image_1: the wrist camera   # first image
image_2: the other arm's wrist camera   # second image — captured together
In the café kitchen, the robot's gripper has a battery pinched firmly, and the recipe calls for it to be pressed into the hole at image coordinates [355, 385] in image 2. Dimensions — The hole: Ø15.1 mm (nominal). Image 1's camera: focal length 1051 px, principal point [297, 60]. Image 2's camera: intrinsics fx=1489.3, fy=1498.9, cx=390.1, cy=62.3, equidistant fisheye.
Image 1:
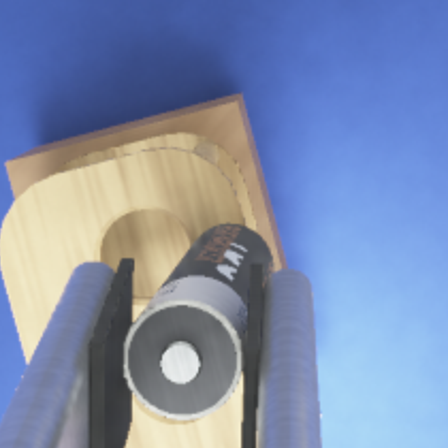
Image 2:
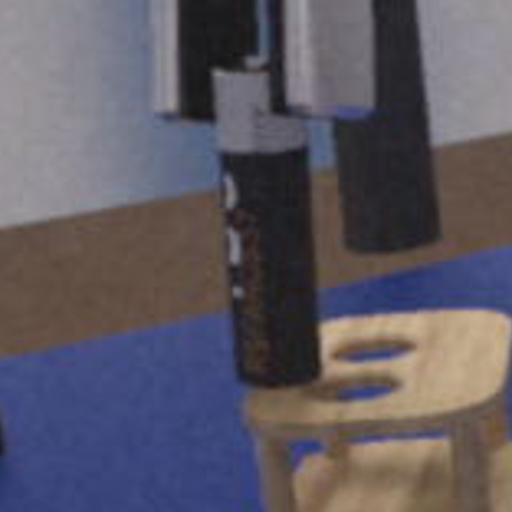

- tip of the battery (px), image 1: [230, 266]
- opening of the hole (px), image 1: [144, 255]
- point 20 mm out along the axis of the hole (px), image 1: [127, 285]
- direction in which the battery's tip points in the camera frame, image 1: [0.05, -0.02, 1.00]
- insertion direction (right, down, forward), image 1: [-0.02, -0.03, 1.00]
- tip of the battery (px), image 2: [279, 375]
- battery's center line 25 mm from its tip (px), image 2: [268, 225]
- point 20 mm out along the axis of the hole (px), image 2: [340, 261]
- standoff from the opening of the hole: 1 mm
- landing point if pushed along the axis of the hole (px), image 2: [279, 380]
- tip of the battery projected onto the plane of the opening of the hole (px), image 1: [230, 265]

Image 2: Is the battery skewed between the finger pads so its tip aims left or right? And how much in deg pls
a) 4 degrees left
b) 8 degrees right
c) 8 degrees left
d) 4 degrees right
a

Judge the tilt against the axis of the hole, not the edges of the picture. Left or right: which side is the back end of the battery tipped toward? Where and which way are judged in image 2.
Right

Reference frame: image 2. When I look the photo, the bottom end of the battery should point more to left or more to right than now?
right

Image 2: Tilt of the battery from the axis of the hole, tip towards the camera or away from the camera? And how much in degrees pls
2 degrees away

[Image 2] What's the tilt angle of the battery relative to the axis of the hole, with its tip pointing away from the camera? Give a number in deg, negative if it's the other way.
2

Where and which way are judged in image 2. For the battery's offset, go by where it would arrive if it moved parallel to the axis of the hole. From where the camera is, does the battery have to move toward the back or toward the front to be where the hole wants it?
front
